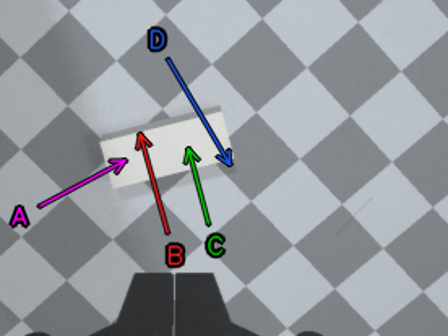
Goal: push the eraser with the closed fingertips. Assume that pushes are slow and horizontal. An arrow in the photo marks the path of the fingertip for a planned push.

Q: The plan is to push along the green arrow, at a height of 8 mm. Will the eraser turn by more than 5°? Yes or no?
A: Yes

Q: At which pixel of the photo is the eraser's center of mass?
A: (167, 146)

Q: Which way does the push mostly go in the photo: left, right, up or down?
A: up

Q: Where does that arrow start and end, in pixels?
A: From (208, 224) to (188, 148)
